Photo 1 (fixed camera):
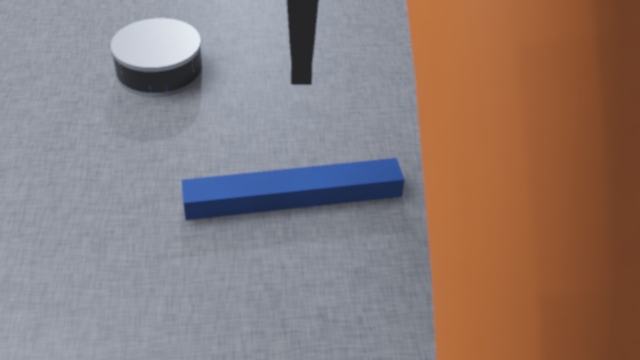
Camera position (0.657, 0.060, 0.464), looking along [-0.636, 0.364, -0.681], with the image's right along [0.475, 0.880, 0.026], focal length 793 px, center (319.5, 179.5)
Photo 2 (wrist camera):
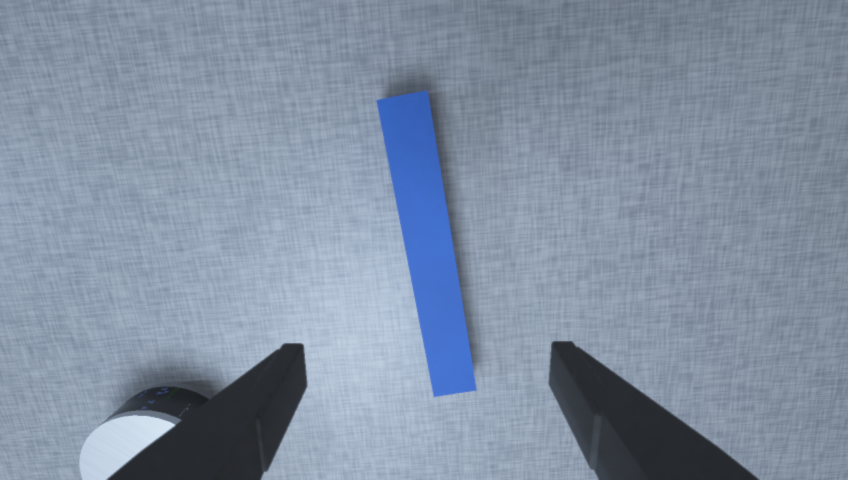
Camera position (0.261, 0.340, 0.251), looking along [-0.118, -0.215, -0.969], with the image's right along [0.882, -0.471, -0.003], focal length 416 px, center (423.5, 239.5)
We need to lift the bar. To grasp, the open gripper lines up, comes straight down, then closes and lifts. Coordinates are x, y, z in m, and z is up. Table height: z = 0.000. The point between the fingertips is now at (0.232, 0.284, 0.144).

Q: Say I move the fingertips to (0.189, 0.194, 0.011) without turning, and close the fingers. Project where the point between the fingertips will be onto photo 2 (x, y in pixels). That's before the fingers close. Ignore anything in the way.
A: (432, 391)

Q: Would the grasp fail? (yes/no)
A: yes
